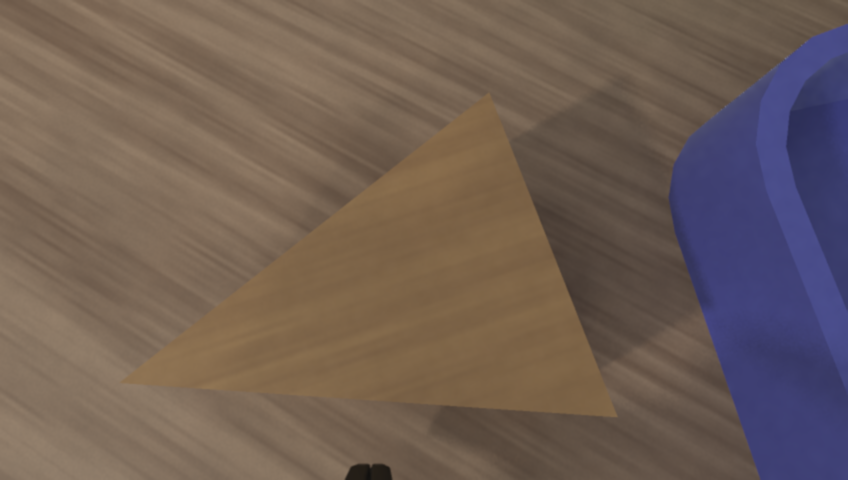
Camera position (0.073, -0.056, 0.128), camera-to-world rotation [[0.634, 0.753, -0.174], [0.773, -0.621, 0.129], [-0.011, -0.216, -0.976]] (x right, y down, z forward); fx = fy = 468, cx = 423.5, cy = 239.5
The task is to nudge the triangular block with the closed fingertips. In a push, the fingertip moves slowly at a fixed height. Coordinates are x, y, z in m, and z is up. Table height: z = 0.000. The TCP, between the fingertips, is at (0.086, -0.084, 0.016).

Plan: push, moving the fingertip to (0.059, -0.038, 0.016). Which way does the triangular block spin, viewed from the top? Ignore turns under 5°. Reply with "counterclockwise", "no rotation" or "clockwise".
counterclockwise
